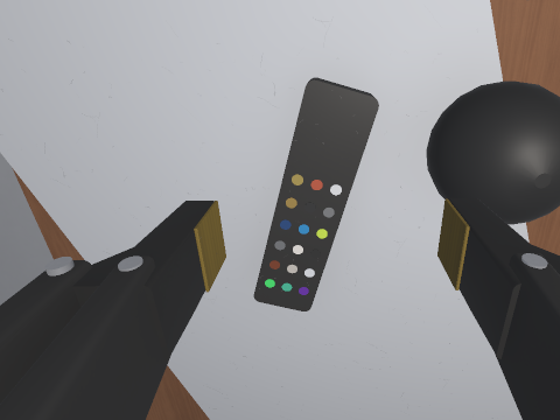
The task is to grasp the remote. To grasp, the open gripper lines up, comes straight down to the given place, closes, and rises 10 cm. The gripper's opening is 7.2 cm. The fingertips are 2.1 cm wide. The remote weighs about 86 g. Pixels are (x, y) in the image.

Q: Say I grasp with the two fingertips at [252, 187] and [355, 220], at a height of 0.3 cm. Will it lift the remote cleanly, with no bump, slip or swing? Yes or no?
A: Yes
